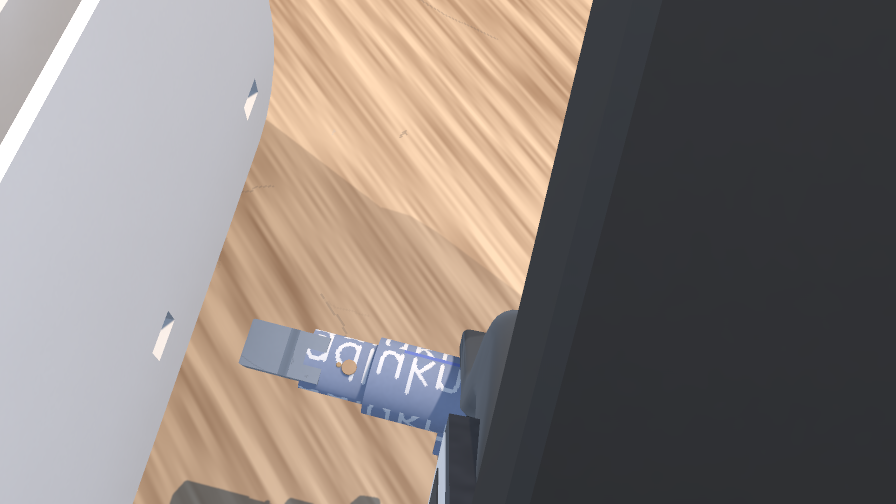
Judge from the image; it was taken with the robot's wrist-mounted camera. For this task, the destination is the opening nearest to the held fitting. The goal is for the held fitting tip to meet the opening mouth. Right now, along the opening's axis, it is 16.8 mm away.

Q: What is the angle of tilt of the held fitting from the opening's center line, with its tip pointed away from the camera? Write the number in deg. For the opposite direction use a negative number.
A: 1
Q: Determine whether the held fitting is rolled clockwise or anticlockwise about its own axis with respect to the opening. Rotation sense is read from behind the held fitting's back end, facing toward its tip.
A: Anticlockwise
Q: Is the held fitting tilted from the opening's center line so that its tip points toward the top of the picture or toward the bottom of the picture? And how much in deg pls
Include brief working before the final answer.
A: Tip at [248, 342]
30 mm back along its center line: [430, 390]
If it were straight, that would be at [433, 376]
The difference has a component of 14.3 px toward the bottom of the picture
At about 6.4 px/mm, that's 14.3 / 6.4 = 2.2 mm
Its back end leans asin(2.2 / 30) = 4° that way, so its tip points toward the top of the picture
=> Up, 4°
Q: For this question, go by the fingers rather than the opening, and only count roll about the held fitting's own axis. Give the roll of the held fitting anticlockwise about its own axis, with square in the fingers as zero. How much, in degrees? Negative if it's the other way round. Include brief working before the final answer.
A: Across its tip, its midline runs from [240, 365] to [256, 320]
Square in the fingers, that would run from [244, 363] to [252, 321]
So it's rolled about 30° clockwise
=> -30
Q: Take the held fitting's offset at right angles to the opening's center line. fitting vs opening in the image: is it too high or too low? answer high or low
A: high
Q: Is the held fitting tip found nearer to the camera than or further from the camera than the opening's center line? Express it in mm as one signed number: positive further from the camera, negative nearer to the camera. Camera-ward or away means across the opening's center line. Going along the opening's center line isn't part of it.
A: -9.5
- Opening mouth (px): [163, 335]
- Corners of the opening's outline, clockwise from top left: [168, 310], [174, 319], [159, 361], [152, 353]
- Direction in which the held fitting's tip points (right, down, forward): [-0.97, -0.25, 0.03]
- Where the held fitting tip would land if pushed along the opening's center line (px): [144, 323]
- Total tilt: 4°
